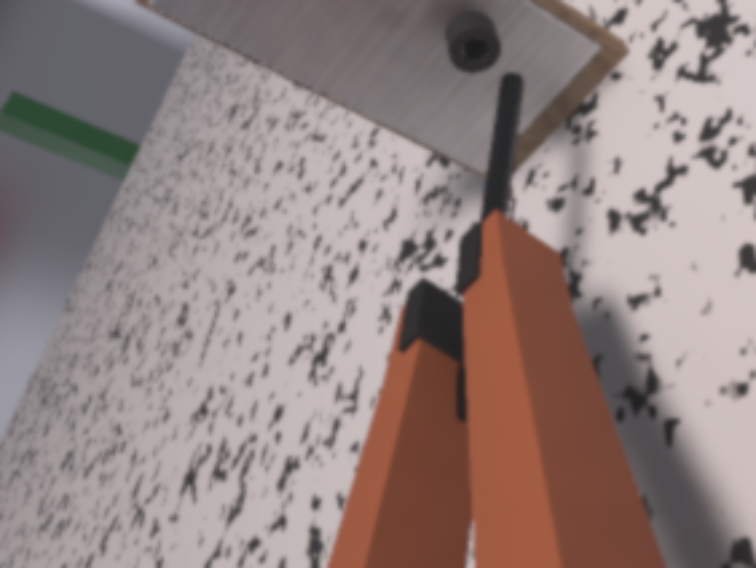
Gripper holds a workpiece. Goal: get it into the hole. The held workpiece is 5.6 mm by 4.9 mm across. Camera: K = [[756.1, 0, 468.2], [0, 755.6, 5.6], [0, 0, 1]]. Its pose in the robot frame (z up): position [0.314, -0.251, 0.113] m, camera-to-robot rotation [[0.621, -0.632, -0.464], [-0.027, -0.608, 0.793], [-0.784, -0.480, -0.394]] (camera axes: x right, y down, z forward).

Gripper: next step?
Swing the workpiece's back end 20.3° right and 16.4° towards the camera, pivoting on its tip. Move the workpiece 6.6 mm left and 8.4 mm towards the camera. Then push it straight in.
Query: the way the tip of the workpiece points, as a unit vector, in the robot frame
[0.27, 0.96, 0.00]
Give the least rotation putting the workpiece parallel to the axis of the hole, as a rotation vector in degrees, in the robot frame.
[0, 0, 26]
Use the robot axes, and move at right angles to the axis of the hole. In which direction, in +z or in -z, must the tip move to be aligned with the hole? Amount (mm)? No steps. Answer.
10.7 mm +z
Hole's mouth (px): x=475, y=51
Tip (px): x=513, y=77
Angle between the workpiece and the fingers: 28.6°
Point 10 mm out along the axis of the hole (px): x=481, y=76
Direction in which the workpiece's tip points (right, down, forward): [0.15, -0.76, 0.64]
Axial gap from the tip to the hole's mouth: 2.3 mm
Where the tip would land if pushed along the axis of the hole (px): x=511, y=72
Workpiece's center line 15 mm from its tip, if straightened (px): x=525, y=117
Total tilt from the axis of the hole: 25.9°
